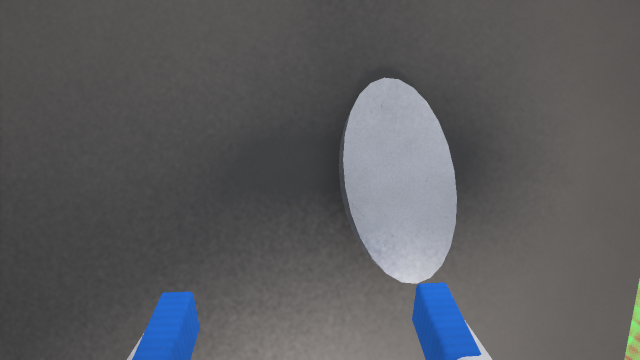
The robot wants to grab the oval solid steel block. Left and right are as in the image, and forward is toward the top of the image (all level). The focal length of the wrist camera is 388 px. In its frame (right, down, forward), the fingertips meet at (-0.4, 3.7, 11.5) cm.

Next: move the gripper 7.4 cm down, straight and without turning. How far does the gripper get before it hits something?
About 4.3 cm

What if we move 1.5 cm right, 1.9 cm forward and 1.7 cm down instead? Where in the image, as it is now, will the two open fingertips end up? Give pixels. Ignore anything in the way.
(257, 239) and (443, 234)

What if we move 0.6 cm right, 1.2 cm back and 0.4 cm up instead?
(213, 358) and (438, 348)

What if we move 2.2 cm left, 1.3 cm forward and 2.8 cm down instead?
(157, 254) and (333, 248)
